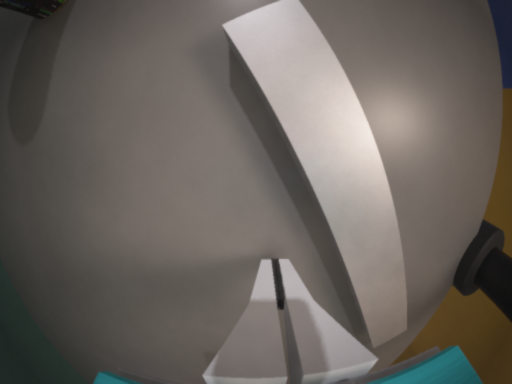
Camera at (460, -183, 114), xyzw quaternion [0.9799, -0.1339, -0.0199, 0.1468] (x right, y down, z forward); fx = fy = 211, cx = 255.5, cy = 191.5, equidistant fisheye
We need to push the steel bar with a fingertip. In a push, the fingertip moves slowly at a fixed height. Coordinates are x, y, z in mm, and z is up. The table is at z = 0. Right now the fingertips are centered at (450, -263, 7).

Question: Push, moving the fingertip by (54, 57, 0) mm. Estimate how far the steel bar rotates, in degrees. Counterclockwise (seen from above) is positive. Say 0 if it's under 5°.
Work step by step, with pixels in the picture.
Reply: The push goes from (274, 264) to (346, 152).
In the picture, it goes mostly up.
The center of mass is at (363, 234). Projected to the push's height, it's at (359, 230).
The push's line passes left of the center of mass.
Pushing up, left of the center of mass, turns it clockwise.
Answer: -16

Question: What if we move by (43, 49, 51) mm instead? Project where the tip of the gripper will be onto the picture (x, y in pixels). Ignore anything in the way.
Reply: (379, 201)

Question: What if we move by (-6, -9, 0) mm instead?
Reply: (268, 277)

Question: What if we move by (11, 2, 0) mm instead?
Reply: (290, 257)
